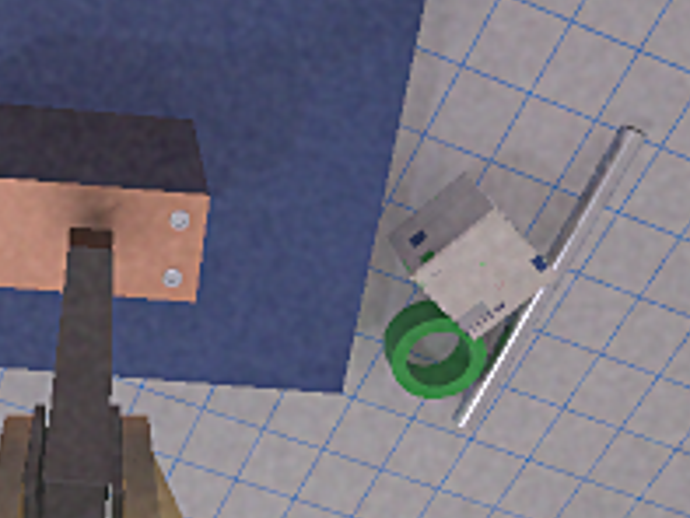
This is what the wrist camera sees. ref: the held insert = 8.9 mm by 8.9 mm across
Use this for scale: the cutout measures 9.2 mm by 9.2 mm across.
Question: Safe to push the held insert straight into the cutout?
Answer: Yes. It's lined up and straight, so push it straight in.
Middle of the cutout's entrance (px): (90, 248)
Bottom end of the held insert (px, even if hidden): (89, 267)
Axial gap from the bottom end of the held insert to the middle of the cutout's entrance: 9.0 mm
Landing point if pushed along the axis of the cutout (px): (90, 248)
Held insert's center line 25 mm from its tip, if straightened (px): (86, 327)
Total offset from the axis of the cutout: 0.1 mm
